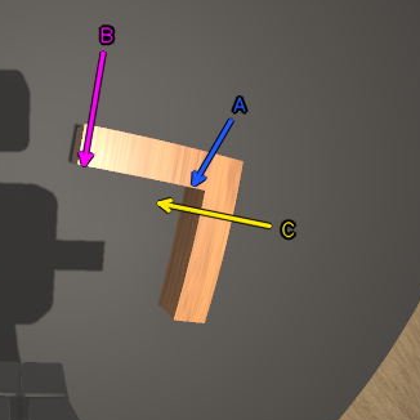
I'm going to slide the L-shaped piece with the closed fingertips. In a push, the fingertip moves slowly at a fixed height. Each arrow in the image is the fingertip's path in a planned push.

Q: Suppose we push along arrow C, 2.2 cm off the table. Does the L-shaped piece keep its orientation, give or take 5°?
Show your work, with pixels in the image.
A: The push goes from [269, 226] to [159, 203].
In the image, it goes mostly left.
The center of mass is at [176, 204]. Projected to the push's height, it's at [180, 205].
The push's line passes through the center of mass.
Pushing left, through the center of mass, slides it with almost no turn.
Answer: Yes
